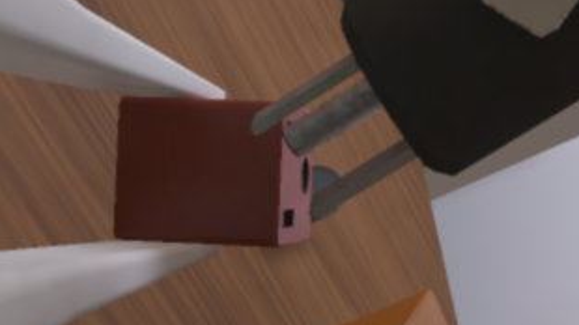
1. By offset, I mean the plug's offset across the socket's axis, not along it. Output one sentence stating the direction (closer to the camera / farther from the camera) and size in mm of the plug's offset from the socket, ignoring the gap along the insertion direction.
The plug is 23 mm closer to the camera.
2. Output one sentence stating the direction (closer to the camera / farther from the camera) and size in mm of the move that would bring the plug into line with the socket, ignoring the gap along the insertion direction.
Move it 23 mm farther from the camera.
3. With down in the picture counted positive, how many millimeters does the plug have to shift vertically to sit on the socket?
3 mm
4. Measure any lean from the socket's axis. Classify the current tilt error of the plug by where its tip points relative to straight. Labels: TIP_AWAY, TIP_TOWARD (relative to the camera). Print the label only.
TIP_AWAY
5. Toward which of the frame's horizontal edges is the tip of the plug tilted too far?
Toward the bottom edge
